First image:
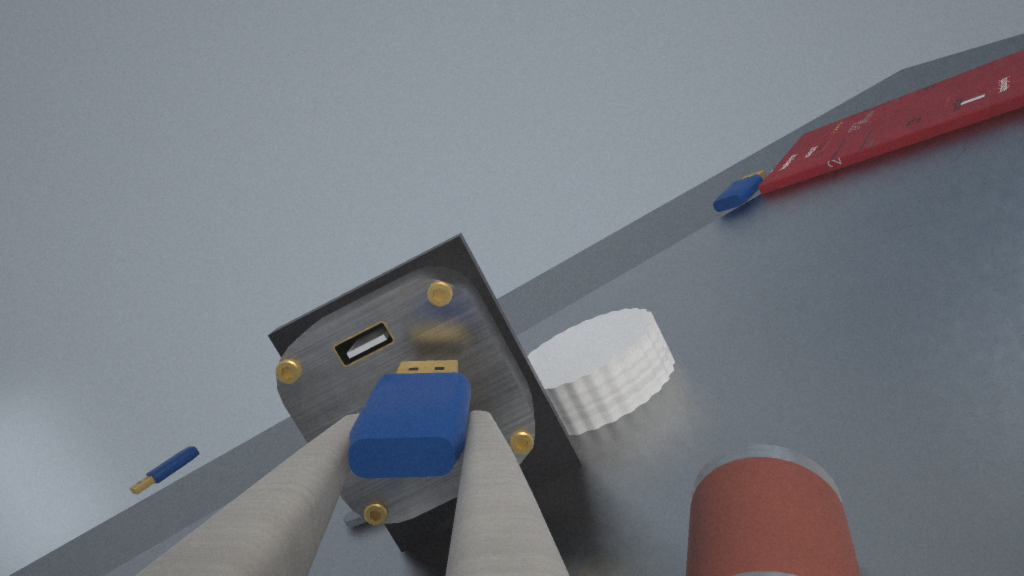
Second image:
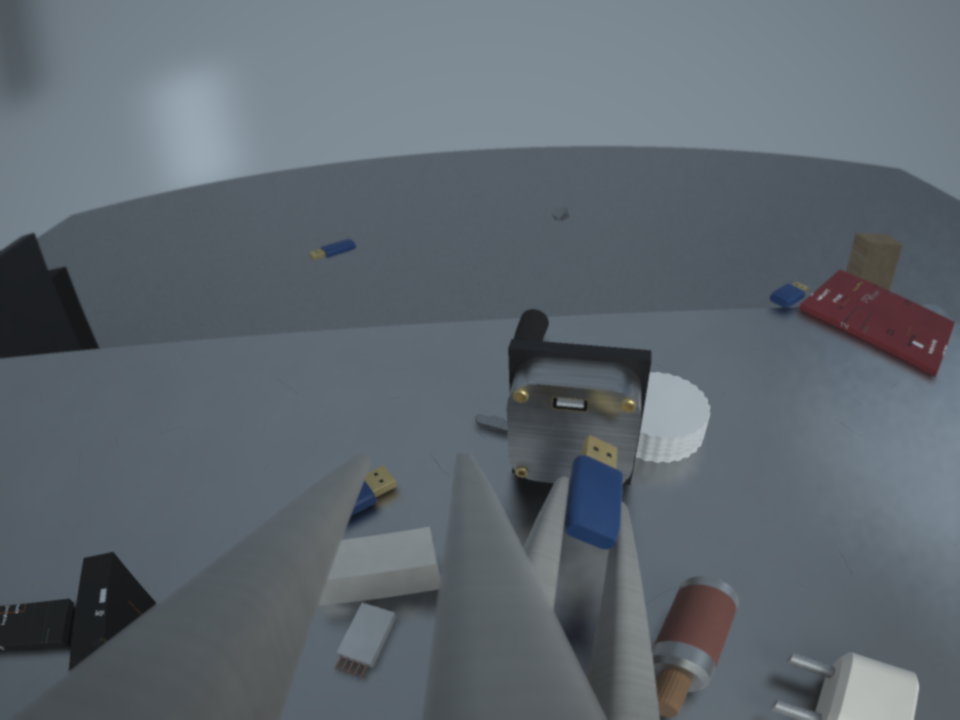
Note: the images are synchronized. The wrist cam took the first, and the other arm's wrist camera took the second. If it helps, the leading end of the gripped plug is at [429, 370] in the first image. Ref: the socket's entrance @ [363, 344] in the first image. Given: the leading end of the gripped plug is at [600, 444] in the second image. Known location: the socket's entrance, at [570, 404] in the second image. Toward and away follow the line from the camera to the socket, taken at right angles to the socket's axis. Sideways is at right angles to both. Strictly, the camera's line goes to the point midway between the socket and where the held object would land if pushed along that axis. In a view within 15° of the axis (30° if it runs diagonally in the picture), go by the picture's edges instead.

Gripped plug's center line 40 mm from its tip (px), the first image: [402, 454]

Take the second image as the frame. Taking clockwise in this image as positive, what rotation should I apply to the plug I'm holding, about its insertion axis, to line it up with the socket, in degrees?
-26°
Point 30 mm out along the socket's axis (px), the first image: [330, 391]
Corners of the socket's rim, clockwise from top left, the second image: [552, 397], [587, 400], [586, 411], [552, 408]

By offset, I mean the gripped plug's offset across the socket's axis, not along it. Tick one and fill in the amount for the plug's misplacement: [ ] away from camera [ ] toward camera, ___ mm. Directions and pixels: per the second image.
Away from camera, 9.8 mm

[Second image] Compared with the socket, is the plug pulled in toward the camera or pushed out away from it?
Pushed out
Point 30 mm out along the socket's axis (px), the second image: [560, 464]
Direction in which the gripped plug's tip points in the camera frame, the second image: [0.22, -0.56, 0.80]
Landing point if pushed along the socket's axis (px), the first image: [433, 358]

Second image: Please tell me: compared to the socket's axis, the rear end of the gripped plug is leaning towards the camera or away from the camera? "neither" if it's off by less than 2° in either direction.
neither
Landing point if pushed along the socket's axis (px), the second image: [601, 428]
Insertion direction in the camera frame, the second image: [0.22, -0.56, 0.80]
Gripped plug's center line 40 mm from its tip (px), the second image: [591, 534]

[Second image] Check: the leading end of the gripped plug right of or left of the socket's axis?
Right

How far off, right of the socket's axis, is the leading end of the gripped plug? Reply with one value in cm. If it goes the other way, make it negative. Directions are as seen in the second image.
1.25
